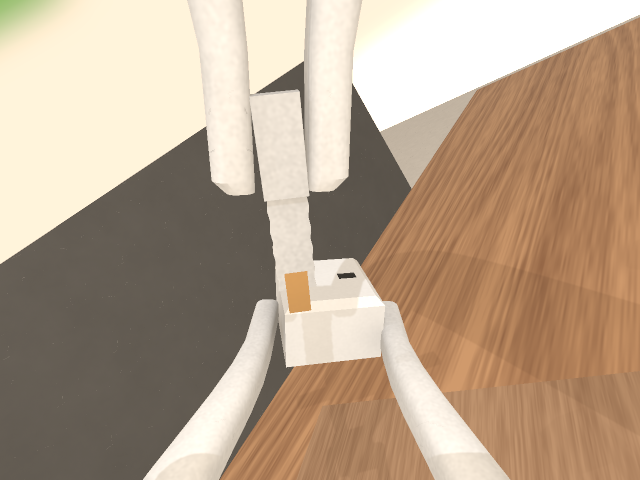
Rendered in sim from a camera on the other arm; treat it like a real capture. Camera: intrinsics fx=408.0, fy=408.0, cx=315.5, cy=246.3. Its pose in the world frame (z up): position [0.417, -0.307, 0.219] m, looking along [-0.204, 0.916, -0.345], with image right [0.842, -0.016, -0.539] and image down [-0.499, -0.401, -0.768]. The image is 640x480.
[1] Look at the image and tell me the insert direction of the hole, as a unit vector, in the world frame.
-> [-0.55, 0.00, -0.84]
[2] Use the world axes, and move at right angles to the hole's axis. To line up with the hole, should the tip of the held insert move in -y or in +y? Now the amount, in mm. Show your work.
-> Move right ≈ 9.1 mm, along [0.84, -0.05, -0.54]
Move away from the camera ≈ 32.7 mm, along [0.05, 1.00, -0.03]
y: 9.1 × -0.05 + 32.7 × 1.0 = 32.2 mm
Final answer: +y, 32.2 mm
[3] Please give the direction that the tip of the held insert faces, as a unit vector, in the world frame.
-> [-0.47, 0.05, -0.88]
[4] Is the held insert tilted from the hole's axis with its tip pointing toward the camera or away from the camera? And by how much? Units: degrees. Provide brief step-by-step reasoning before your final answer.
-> If it were straight, the held insert would be seen about 58° from end-on
It's seen about 55° from end-on
Its tail end leans 58 - 55 = 3° toward the camera, so its tip points away from the camera
Final answer: away, 3°
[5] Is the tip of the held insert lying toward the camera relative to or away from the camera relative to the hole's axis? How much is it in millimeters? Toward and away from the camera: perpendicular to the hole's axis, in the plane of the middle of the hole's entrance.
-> toward, 32.7 mm
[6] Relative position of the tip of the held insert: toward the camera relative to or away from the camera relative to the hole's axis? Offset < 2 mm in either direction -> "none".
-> toward
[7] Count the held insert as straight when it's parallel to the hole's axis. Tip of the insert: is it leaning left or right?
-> Right.
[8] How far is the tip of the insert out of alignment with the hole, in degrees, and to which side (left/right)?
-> 5 degrees, right
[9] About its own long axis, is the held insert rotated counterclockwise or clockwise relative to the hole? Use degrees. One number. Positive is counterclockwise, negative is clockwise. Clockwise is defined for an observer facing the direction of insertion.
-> -3
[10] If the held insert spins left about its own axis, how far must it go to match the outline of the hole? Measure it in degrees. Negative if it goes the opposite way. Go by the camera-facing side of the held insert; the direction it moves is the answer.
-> -3
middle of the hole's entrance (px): [346, 275]
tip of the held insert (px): [300, 308]
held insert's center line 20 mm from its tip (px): [286, 194]
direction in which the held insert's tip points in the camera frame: [0.08, 0.89, 0.45]
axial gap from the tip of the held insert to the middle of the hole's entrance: 10.7 mm
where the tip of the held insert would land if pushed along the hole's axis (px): [300, 360]
